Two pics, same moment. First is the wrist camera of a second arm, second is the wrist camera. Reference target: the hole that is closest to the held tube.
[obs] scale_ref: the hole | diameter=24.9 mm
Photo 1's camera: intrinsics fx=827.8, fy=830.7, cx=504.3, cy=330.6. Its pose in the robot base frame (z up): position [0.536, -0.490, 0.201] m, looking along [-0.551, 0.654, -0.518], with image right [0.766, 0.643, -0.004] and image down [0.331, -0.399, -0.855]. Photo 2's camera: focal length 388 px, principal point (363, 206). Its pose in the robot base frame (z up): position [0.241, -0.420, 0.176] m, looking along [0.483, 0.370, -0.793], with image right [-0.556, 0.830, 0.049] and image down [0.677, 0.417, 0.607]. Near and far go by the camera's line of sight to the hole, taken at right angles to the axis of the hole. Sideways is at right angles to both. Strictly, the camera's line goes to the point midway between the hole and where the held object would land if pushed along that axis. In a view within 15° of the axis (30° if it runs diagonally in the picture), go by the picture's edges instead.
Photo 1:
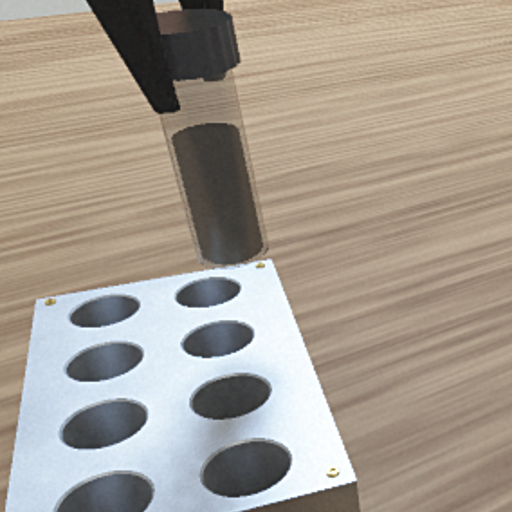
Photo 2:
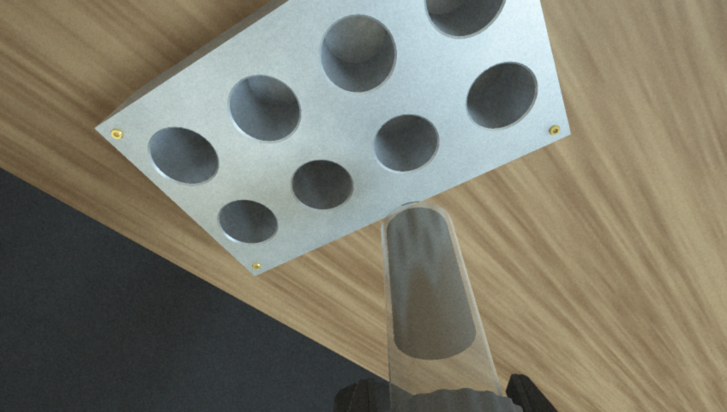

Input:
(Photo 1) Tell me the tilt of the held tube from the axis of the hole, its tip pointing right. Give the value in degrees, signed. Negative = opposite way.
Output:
2
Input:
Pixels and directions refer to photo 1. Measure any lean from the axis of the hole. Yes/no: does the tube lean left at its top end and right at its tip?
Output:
yes
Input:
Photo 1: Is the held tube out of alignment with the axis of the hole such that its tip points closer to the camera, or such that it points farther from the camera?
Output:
Farther
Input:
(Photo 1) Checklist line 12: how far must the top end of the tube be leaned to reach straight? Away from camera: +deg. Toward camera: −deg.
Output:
2°
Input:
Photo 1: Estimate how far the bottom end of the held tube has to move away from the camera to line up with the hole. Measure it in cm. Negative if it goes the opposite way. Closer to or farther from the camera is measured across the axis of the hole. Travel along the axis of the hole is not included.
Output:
0.6
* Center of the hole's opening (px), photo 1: (218, 338)
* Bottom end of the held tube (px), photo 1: (233, 253)
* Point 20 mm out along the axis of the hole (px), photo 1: (207, 289)
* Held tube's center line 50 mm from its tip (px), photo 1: (199, 110)
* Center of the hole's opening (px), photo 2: (405, 145)
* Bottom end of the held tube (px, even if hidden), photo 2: (416, 228)
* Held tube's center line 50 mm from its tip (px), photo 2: (439, 365)
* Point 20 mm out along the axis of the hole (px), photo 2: (413, 173)
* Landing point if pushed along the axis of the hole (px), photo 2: (402, 172)
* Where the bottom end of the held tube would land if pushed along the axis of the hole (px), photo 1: (250, 340)
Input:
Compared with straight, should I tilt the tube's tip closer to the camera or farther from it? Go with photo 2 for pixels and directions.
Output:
Closer to the camera.
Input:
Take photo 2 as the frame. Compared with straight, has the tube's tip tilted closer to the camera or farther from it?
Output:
Farther from the camera.
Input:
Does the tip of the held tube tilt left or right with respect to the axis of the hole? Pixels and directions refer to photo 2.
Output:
Right
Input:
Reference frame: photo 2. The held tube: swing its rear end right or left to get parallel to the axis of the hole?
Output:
Right
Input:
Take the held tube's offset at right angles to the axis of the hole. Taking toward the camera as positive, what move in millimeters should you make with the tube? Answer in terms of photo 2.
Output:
12 mm
